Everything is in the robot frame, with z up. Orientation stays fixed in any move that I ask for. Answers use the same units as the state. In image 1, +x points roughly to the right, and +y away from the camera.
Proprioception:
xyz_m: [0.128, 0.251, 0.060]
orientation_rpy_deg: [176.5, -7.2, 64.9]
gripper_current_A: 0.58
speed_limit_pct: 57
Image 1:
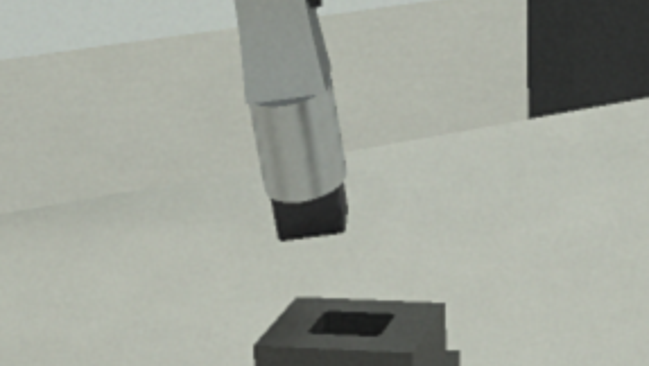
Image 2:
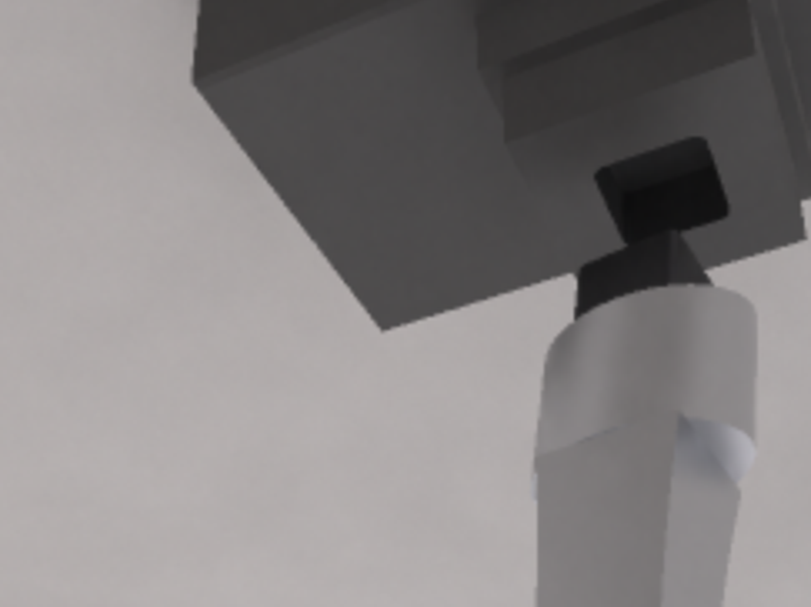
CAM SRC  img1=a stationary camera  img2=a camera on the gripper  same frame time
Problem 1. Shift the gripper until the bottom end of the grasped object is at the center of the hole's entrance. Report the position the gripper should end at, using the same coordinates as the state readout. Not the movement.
[0.134, 0.251, 0.043]
